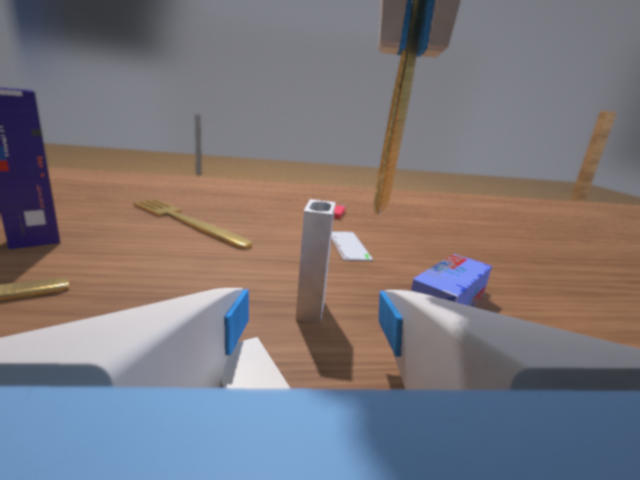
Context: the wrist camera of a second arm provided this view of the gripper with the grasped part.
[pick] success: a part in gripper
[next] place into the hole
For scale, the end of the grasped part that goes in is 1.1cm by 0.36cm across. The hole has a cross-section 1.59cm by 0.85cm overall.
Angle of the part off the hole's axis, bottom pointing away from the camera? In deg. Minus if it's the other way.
7

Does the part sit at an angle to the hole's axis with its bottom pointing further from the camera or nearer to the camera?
further

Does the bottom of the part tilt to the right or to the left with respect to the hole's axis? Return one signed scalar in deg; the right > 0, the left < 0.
-1

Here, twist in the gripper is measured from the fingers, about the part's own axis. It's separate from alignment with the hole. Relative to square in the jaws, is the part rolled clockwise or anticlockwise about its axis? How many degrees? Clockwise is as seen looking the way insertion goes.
clockwise, 27°

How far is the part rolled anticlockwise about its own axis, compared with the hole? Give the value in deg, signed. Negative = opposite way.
-27

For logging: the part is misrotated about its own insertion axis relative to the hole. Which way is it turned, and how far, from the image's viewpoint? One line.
clockwise 27 degrees
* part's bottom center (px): (379, 211)
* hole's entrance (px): (320, 206)
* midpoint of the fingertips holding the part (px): (410, 52)
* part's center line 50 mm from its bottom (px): (404, 77)
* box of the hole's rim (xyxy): [309, 201, 331, 211]
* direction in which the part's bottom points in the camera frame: [-0.10, 0.88, 0.46]
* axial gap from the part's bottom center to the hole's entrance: 0.5 mm
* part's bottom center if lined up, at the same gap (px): (320, 205)
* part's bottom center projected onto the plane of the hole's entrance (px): (379, 212)
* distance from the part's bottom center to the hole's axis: 24.1 mm
